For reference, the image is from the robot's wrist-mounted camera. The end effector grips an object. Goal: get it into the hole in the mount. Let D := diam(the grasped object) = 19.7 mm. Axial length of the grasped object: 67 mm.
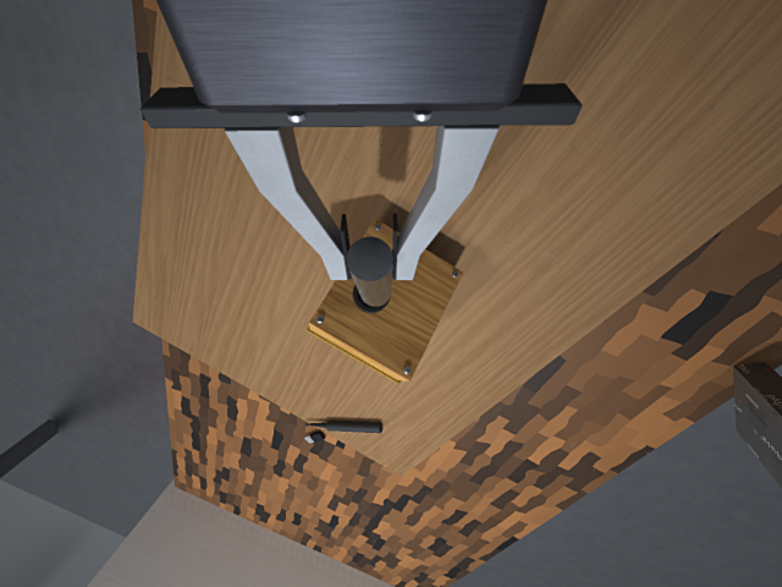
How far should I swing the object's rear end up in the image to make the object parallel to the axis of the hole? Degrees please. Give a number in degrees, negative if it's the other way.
3
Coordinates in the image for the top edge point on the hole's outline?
[372, 279]
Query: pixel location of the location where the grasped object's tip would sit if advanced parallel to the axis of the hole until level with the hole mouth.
[369, 299]
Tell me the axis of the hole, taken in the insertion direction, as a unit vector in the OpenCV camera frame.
[-0.21, 0.23, 0.95]
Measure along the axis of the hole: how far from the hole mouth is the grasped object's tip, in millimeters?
Hard to tell at this size: probably 6 to 30 mm. A closer look would settle it.
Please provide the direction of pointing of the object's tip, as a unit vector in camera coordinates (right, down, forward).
[0.01, 0.19, 0.98]
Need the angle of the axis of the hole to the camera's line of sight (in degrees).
17
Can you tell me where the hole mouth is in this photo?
[372, 293]
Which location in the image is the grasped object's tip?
[375, 291]
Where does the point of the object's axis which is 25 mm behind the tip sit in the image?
[374, 281]
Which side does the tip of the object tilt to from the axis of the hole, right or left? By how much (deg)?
12 degrees right
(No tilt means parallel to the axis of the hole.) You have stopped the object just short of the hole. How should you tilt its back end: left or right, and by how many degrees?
Right, 12°
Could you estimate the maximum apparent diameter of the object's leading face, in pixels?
31
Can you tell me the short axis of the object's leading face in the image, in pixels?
30
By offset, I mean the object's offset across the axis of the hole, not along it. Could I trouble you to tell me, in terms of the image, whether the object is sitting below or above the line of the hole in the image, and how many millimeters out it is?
Below, 4.5 mm
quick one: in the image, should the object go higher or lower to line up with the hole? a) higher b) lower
a
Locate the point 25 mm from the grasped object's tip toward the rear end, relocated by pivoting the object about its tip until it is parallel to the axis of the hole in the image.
[383, 279]
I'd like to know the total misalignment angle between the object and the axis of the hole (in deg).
13
